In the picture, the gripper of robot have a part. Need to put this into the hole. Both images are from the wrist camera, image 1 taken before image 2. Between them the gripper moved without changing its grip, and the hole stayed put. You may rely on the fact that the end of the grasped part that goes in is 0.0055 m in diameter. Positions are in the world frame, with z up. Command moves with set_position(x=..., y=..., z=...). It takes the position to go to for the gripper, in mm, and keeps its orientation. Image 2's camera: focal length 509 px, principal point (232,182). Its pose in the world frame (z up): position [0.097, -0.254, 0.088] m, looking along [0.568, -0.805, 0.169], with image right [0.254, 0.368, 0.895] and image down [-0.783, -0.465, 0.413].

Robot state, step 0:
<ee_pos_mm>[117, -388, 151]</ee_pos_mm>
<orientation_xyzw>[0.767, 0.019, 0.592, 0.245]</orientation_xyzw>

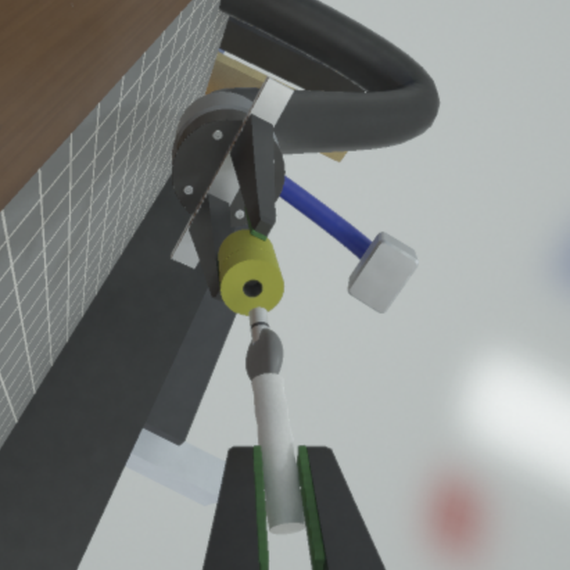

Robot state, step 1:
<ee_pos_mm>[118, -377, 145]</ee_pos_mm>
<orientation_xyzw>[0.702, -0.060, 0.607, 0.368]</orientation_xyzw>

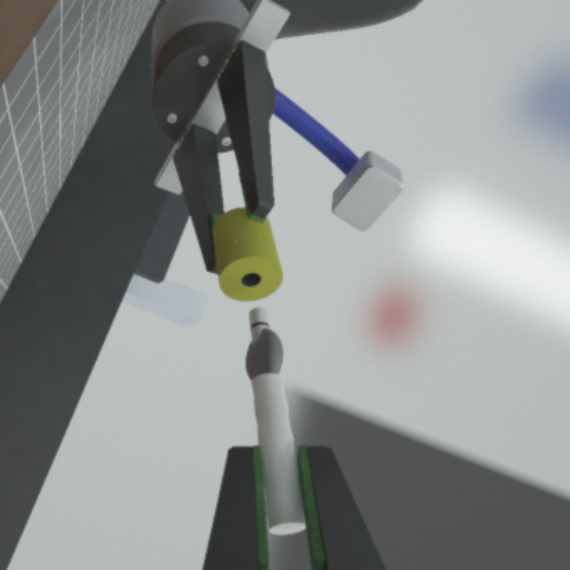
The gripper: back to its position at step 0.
set_position(x=117, y=-388, z=151)
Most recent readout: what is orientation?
[0.702, -0.060, 0.607, 0.368]
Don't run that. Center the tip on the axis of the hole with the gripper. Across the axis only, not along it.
set_position(x=118, y=-376, z=144)
